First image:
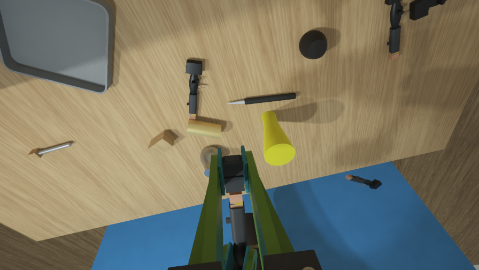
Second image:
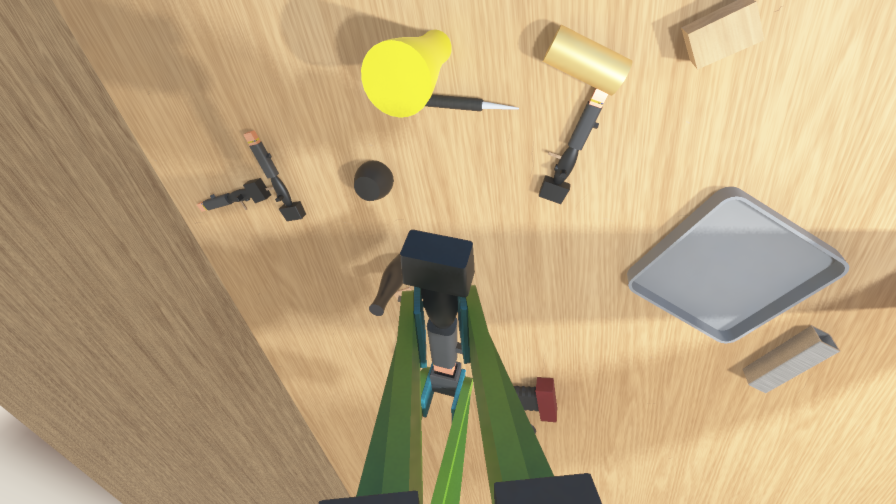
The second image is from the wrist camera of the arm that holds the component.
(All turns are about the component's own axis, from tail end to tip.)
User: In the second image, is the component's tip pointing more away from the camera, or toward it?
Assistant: away
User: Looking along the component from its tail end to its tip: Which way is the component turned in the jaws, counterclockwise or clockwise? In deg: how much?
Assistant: clockwise, 20°
